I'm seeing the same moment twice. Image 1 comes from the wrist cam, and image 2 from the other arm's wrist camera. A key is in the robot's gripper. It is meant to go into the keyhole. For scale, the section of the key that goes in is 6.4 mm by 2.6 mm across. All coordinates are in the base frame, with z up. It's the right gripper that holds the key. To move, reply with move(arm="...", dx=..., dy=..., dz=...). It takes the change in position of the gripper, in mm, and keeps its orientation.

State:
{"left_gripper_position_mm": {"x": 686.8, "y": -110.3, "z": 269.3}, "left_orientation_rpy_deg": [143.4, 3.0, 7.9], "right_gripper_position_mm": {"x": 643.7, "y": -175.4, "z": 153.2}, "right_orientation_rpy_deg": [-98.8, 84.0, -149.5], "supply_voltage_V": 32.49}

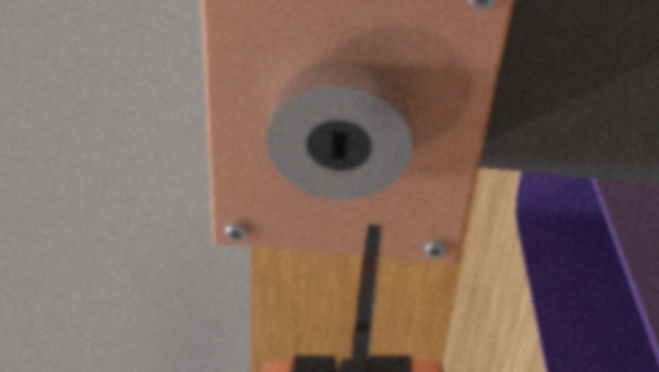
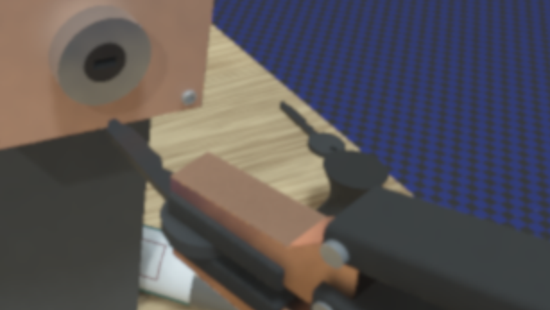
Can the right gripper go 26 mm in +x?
move(arm="right", dx=26.0, dy=0.0, dz=0.0)
